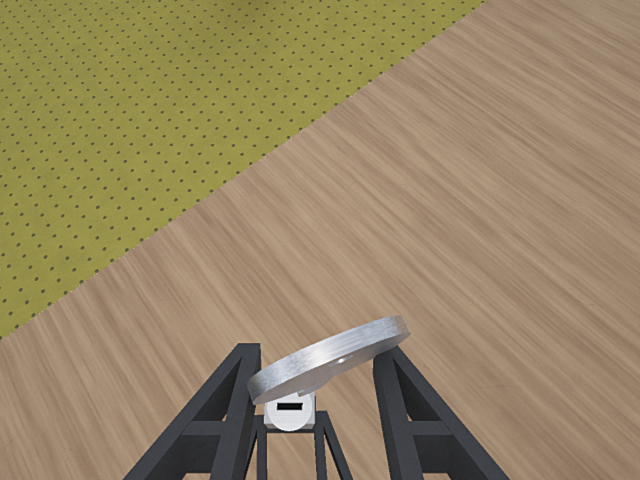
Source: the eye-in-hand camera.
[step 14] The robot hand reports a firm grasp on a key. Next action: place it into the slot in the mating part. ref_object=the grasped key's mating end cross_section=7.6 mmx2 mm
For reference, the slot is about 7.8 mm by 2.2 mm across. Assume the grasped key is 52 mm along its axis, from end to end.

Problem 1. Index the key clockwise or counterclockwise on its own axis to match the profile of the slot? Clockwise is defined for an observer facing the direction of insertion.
clockwise
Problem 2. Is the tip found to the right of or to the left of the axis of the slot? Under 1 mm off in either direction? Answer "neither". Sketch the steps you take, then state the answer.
Tip at (305, 390), slot at (289, 406)
Gap along the axis ≈ 30.0 mm
Pushed straight in, it lands at (303, 403)
Its miss has a component of 13.4 px right
Scale that way ≈ 3.31 px/mm
Offset = 13.4 / 3.31 = 4.0 mm
=> right
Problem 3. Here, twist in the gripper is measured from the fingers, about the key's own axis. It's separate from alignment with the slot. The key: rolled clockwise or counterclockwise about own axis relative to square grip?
counterclockwise
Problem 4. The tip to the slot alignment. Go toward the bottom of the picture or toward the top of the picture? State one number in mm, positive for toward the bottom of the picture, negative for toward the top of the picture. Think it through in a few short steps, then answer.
Tip at (305, 390), slot at (289, 406)
Gap along the axis ≈ 30.0 mm
Pushed straight in, it lands at (303, 403)
Its miss has a component of 2.8 px toward the top of the picture
Scale that way ≈ 3.5 px/mm
Offset = 2.8 / 3.5 = 0.8 mm
=> 0.8
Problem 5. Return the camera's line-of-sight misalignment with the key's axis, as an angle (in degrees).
9°
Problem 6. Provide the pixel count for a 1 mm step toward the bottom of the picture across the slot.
3.5
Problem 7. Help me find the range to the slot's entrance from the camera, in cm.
14.7 cm
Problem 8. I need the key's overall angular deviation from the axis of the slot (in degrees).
5°
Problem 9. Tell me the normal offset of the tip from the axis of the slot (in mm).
4.1 mm
